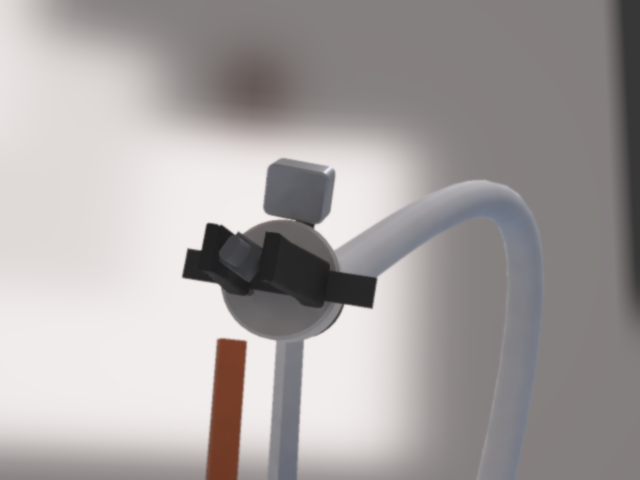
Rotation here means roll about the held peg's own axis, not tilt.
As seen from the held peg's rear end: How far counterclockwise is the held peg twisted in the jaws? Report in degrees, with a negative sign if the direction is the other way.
26

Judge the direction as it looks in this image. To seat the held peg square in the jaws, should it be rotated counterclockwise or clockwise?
counterclockwise
